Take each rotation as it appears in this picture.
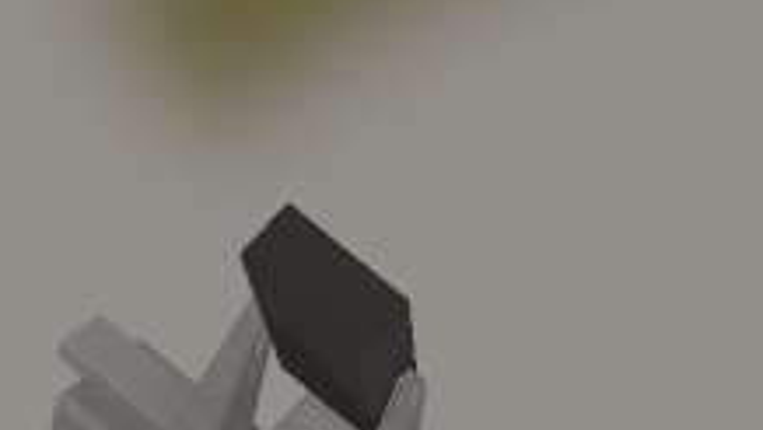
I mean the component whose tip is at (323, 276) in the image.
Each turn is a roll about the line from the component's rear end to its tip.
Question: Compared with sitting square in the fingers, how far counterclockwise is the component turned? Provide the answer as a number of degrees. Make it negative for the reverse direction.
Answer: -2.8
